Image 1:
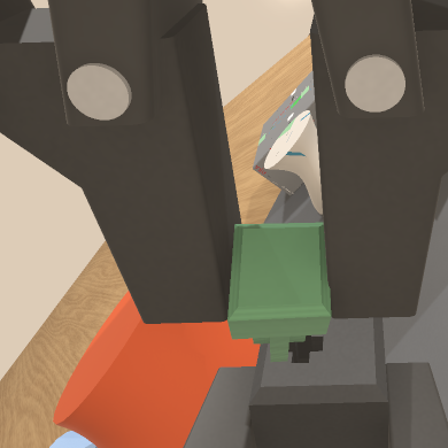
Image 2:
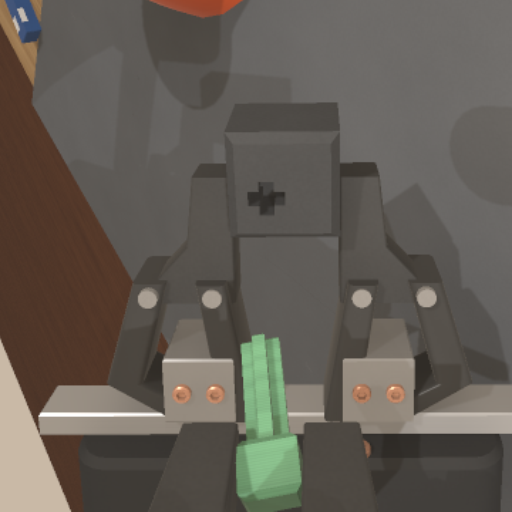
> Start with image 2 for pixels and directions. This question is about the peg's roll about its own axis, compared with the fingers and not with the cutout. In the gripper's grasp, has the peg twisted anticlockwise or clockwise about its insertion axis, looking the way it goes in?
Anticlockwise
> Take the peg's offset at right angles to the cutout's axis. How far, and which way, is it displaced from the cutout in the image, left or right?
3 mm right
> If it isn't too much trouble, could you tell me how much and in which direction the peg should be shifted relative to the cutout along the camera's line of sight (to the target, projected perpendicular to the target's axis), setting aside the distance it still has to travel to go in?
17 mm toward the camera
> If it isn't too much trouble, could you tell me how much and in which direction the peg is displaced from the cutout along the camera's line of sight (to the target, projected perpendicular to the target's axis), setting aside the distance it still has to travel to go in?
17 mm away from the camera
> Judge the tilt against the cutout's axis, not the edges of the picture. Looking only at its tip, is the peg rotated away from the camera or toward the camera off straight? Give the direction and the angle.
Toward the camera, 23.6°
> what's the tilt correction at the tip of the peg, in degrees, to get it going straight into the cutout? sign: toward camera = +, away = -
-23.6°
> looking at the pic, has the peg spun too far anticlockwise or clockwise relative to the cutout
anticlockwise
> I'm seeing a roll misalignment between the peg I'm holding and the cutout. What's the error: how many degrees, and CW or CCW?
5.5° CCW
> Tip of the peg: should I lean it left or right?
Right.
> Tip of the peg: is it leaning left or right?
Left.
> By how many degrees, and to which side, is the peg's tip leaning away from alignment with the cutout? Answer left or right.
12.3 degrees, left
